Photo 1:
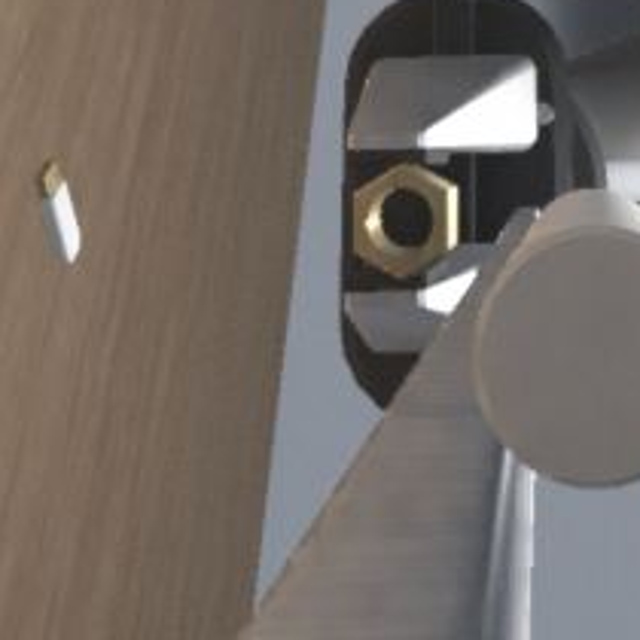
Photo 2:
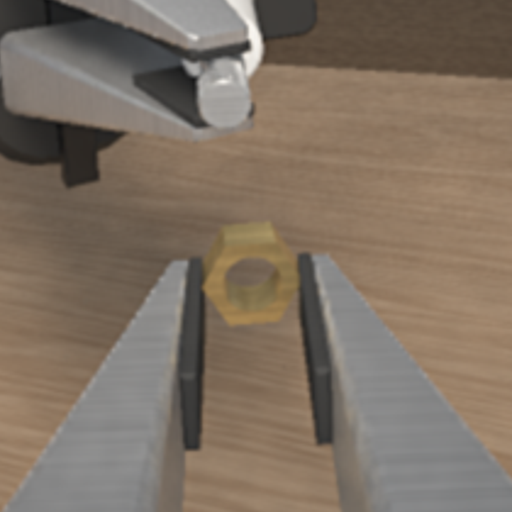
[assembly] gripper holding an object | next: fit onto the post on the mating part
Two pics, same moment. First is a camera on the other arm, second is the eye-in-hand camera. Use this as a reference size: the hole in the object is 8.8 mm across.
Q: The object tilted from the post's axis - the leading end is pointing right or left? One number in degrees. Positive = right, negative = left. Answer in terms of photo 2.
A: -2
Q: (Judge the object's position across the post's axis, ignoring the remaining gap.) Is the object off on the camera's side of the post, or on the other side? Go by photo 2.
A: the other side
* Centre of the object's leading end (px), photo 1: [400, 221]
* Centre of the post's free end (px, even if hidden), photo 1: [592, 234]
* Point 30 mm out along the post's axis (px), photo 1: [591, 216]
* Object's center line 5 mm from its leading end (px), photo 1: [407, 217]
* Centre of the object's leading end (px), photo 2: [248, 261]
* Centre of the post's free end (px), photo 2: [224, 105]
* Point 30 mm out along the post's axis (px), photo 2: [230, 195]
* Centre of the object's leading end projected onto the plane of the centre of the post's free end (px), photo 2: [248, 258]
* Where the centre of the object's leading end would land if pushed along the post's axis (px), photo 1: [399, 222]
